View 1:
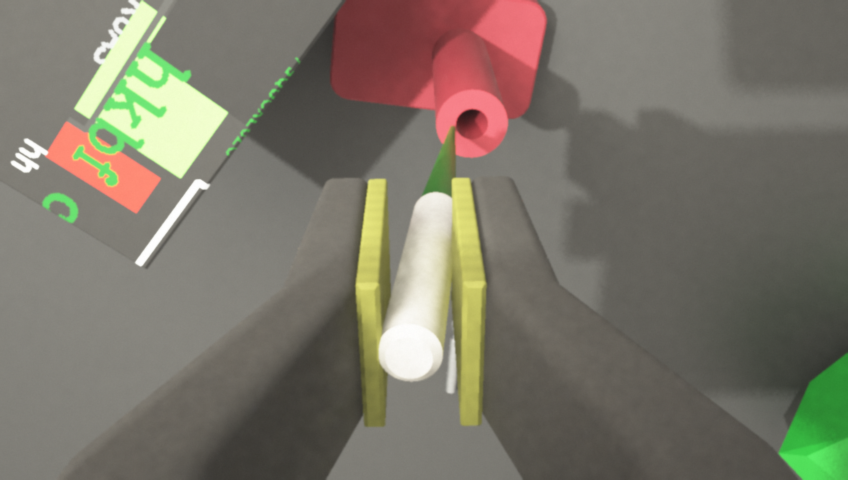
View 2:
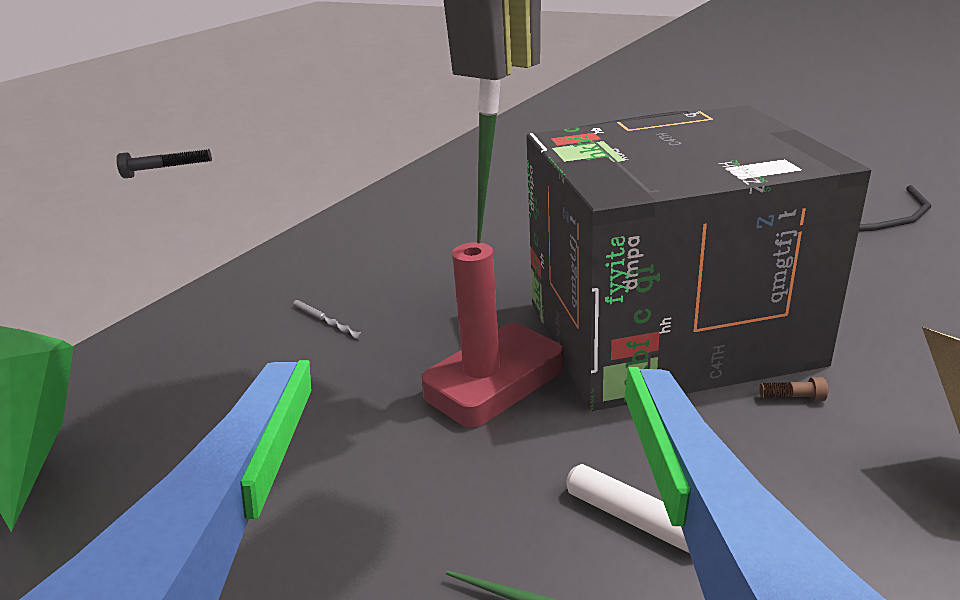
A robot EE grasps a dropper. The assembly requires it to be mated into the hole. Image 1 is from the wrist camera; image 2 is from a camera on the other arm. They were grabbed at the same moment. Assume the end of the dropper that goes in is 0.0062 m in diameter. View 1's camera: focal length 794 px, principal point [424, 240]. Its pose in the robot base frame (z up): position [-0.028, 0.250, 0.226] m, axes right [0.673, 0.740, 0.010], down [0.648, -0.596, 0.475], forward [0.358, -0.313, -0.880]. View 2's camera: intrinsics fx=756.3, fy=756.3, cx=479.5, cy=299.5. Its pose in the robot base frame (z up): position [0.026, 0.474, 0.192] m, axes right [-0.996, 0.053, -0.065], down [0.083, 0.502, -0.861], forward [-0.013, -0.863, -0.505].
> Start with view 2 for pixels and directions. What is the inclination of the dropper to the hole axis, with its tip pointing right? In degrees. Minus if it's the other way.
-7
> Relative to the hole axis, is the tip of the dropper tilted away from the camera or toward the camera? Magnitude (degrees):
toward, 1°
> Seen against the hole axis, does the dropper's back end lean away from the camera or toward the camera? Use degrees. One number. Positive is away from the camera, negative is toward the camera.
1
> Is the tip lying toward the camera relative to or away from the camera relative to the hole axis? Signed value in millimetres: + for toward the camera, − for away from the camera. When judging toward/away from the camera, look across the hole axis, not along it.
-3.3
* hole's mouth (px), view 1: [471, 124]
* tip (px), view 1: [452, 128]
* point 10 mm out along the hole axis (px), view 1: [475, 141]
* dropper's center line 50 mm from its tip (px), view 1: [436, 213]
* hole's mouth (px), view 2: [472, 251]
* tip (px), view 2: [478, 242]
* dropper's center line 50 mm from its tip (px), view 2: [488, 111]
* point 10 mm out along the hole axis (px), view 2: [470, 227]
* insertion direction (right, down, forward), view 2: [0.06, 0.86, 0.51]
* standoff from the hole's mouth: 1.8 mm
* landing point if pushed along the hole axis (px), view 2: [479, 247]
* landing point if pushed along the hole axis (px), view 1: [452, 125]
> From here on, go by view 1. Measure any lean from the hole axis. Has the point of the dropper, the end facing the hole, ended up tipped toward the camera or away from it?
Away from it
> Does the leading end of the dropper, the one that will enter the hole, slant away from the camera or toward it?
away
